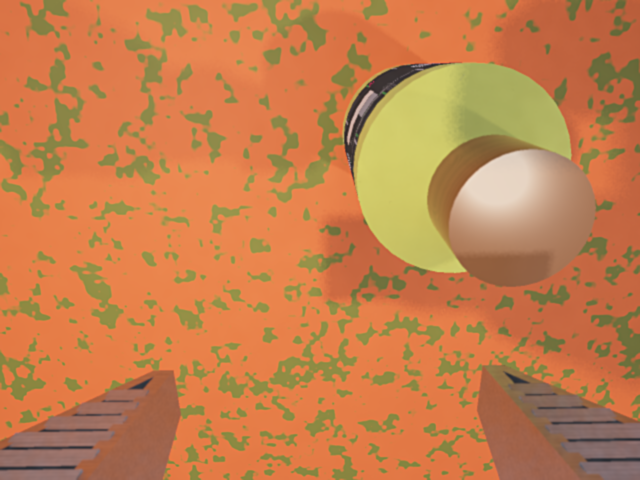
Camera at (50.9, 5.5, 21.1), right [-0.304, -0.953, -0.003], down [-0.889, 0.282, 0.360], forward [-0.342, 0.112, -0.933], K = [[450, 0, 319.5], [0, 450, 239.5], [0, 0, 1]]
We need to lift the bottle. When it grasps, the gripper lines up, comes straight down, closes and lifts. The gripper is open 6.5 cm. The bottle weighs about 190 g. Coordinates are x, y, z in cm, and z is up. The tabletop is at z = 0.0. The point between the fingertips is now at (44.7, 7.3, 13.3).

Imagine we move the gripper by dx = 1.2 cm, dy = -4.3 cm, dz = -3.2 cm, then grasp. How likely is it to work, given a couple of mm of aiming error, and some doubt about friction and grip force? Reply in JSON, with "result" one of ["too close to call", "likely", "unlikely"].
{"result": "likely"}
